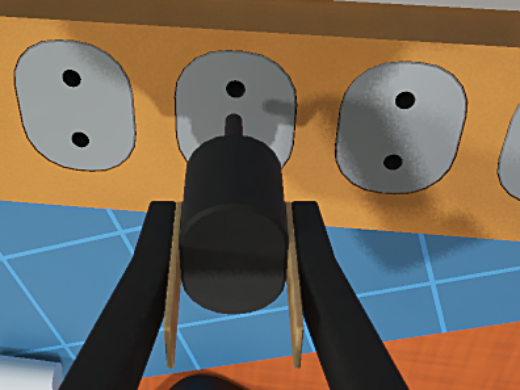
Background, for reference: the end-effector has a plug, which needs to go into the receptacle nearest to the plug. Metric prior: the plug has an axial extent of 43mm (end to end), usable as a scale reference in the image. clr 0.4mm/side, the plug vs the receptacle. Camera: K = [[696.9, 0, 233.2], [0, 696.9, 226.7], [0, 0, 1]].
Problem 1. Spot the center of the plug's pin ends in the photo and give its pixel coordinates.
(233, 151)

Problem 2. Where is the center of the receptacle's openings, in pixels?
(234, 121)

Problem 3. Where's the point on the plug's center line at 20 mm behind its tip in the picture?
(233, 198)

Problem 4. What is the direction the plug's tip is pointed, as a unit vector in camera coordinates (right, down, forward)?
[0.00, -0.64, 0.77]

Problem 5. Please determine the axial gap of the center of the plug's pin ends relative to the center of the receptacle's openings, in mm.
10.3 mm

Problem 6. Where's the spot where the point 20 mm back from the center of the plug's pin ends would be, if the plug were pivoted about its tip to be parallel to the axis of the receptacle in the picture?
(225, 197)

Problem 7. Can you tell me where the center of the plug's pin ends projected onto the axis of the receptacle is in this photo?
(230, 141)

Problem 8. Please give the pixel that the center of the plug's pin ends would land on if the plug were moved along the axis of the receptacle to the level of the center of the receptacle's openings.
(237, 131)

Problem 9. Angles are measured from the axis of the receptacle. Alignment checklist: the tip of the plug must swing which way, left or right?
right

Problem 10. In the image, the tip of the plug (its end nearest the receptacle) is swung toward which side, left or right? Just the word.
left

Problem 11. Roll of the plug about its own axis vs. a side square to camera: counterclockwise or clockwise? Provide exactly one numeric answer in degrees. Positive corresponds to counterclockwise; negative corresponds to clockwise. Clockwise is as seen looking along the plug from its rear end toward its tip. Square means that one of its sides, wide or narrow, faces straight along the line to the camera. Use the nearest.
0

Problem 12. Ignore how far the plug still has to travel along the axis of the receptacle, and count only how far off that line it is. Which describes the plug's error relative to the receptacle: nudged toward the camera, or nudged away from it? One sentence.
It's nudged away from the camera.

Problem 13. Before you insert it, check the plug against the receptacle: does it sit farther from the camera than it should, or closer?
Farther
